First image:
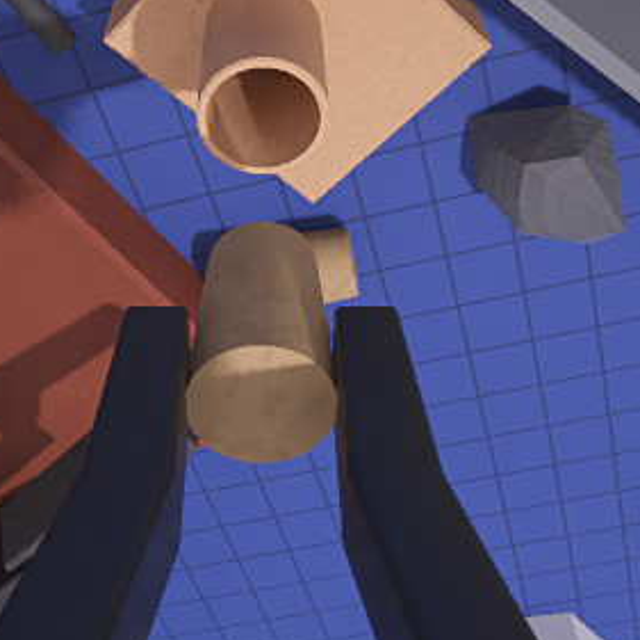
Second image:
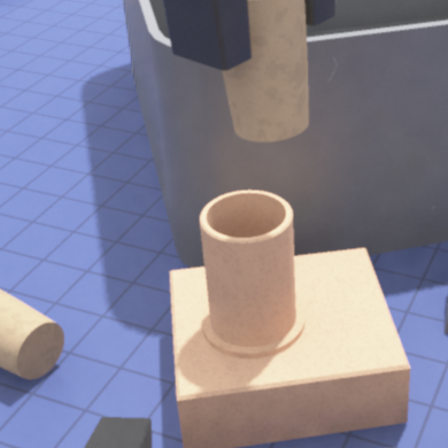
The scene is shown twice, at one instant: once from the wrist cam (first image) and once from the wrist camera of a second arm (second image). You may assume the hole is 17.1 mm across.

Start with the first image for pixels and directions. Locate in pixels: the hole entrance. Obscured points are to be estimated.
(263, 119)
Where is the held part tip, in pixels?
(262, 267)
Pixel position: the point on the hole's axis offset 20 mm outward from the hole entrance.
(263, 196)
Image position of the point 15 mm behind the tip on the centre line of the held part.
(261, 336)
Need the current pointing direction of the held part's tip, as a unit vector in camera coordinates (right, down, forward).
[0.01, -0.53, 0.85]
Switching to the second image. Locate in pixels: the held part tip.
(271, 124)
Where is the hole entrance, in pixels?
(246, 214)
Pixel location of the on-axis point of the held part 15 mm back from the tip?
(263, 51)
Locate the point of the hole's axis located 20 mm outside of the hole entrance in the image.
(240, 132)
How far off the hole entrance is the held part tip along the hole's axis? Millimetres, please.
24.4 mm
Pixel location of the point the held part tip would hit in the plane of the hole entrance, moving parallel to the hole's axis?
(276, 228)
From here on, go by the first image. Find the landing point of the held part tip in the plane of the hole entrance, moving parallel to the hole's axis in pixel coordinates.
(262, 167)
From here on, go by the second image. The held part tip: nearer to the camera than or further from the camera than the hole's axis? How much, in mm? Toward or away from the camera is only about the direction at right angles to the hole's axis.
nearer, 5.8 mm
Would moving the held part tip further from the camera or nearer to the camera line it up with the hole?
further
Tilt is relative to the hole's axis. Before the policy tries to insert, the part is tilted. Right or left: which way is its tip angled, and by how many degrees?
Right, 3 degrees
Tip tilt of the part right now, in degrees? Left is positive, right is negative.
-3°
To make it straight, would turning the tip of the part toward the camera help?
No
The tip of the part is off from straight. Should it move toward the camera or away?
away
